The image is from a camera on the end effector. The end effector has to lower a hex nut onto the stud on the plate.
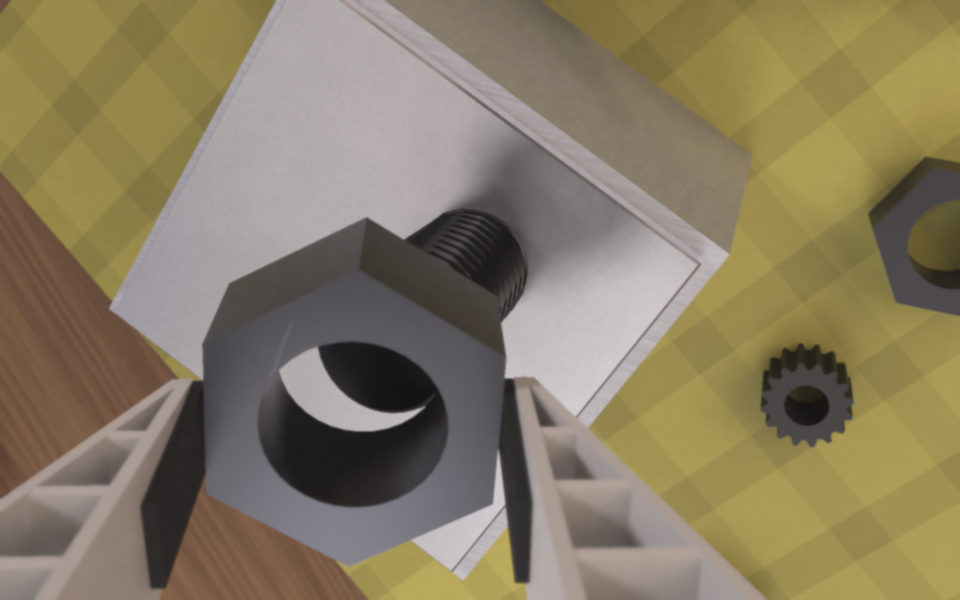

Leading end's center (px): (361, 358)
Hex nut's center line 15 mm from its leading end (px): (355, 407)
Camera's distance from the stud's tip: 16.9 cm
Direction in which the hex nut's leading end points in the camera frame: [-0.04, -0.39, 0.92]
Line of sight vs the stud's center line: 28.3°
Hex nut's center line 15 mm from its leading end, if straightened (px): (320, 394)
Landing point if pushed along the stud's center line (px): (382, 339)
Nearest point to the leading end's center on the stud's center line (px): (362, 365)
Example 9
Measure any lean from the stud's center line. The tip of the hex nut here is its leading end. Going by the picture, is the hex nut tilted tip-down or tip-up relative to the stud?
tip-up
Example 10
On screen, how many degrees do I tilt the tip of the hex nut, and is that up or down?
6.3°, down
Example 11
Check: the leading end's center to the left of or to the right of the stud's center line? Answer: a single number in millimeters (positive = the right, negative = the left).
0
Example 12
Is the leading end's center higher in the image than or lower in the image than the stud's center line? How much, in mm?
1 mm higher
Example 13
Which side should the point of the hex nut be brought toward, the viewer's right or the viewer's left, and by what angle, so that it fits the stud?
The viewer's right, 18.2°
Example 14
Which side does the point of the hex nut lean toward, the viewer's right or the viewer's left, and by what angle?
The viewer's left, 18.2°
